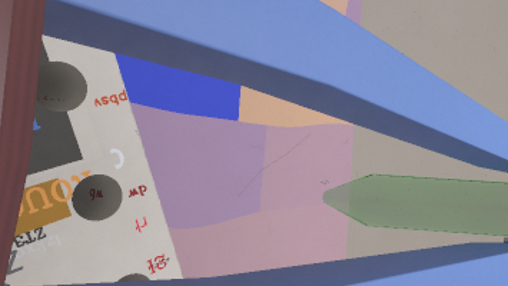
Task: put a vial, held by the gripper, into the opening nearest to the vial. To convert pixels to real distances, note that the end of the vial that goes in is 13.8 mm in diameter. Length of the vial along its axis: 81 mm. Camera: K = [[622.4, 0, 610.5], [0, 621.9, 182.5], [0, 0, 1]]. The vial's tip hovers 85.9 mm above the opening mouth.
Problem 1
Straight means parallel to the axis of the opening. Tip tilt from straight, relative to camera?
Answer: 11° toward the camera.

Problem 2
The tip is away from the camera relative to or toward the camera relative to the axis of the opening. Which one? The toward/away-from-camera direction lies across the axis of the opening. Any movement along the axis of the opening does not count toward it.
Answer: Toward

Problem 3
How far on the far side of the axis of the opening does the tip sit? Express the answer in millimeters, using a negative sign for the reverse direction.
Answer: -2.6

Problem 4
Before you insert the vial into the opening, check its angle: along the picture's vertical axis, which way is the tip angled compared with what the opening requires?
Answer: Down

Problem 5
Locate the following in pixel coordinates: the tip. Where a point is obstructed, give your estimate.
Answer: (326, 197)

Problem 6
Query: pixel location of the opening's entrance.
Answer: (98, 197)

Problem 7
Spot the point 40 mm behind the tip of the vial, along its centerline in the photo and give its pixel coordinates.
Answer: (474, 207)

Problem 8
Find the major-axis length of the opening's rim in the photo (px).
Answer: 51 px

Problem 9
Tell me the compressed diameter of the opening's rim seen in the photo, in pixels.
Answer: 46 px

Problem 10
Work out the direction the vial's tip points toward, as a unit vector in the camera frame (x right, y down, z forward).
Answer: [-0.99, -0.06, 0.11]

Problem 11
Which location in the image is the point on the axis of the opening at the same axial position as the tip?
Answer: (329, 225)

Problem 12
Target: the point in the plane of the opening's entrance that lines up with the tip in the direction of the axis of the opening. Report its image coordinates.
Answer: (93, 173)
